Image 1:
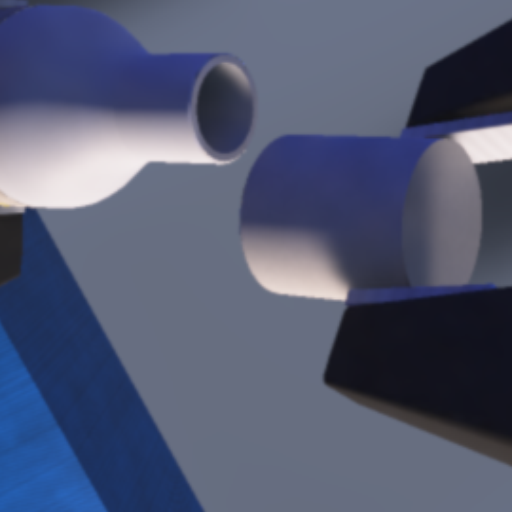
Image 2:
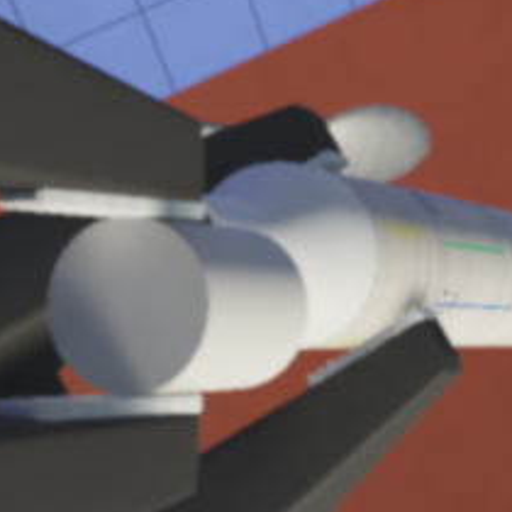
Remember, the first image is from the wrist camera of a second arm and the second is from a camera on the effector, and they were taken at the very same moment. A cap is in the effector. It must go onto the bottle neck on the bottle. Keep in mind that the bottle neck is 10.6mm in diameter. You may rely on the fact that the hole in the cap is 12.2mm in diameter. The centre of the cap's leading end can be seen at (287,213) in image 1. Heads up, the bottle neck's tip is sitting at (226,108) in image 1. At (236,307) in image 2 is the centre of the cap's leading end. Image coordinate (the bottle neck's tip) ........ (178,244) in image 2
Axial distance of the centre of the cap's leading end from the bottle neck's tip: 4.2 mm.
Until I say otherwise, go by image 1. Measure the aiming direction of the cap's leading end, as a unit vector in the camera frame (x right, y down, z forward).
[-0.89, -0.01, 0.46]
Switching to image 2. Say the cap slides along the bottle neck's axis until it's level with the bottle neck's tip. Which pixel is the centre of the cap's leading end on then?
(259,308)
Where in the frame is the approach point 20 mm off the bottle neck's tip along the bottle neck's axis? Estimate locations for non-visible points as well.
(46,230)
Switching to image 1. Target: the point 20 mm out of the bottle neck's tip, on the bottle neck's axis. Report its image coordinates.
(410,110)
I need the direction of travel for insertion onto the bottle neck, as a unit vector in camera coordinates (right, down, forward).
[-0.89, 0.00, 0.45]
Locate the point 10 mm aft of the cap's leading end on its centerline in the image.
(375,219)
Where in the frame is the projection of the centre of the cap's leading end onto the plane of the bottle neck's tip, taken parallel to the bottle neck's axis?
(251,211)
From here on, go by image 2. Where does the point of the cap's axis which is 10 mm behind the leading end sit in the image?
(176,306)
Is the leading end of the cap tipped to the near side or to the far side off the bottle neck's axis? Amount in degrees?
Near side, 0.3°
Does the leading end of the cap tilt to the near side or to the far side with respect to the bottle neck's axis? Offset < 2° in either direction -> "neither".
neither
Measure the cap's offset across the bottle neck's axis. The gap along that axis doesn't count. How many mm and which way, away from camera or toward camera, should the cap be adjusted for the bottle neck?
9.2 mm away from the camera.
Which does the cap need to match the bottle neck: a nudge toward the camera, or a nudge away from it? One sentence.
It needs a nudge away from the camera.
